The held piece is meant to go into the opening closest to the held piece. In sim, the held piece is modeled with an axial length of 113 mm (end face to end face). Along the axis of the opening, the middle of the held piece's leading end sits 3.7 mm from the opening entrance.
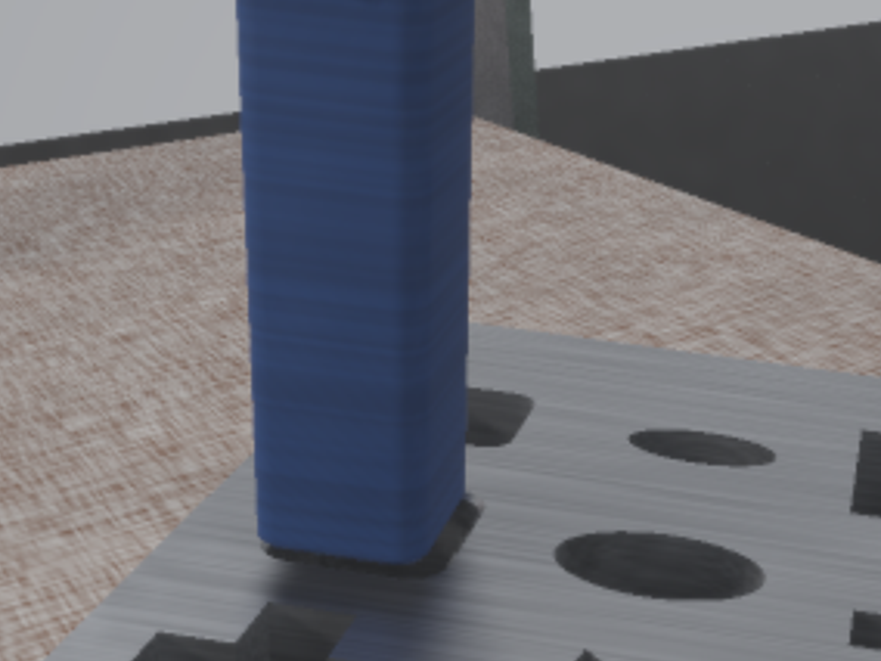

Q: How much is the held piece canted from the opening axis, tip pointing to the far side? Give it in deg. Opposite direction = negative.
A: 1
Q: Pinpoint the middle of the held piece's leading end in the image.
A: [364, 517]
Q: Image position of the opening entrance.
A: [376, 523]
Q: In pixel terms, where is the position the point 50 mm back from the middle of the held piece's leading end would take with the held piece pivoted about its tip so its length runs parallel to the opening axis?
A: [365, 192]
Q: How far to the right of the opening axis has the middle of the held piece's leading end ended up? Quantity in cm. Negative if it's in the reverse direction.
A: -0.17
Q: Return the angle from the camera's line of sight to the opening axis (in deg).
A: 61°
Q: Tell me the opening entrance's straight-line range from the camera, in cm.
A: 24.1 cm
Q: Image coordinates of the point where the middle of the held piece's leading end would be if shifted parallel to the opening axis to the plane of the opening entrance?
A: [364, 539]
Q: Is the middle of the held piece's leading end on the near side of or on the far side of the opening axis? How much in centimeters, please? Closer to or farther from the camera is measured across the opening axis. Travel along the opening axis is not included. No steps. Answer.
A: near side, 0.49 cm
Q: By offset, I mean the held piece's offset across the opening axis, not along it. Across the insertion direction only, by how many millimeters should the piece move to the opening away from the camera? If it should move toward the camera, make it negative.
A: +4.9 mm
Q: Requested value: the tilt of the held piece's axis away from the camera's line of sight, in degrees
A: 60°
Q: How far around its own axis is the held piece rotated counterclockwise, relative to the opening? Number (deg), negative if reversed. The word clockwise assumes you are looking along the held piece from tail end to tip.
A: 0
